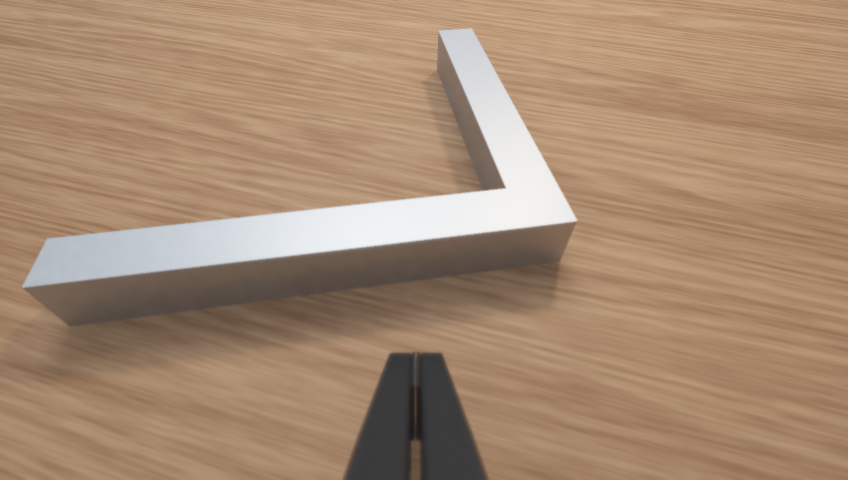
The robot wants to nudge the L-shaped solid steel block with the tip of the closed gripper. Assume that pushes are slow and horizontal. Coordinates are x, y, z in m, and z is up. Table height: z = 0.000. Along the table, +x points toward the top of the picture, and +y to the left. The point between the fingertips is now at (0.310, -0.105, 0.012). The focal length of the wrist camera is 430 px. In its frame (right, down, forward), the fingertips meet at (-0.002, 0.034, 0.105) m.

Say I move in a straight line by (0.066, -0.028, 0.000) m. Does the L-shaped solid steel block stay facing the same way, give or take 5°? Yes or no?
No

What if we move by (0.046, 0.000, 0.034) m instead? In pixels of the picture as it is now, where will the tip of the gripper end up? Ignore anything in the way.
(418, 146)

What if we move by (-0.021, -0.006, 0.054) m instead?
(465, 367)

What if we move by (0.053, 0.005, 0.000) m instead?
(403, 219)
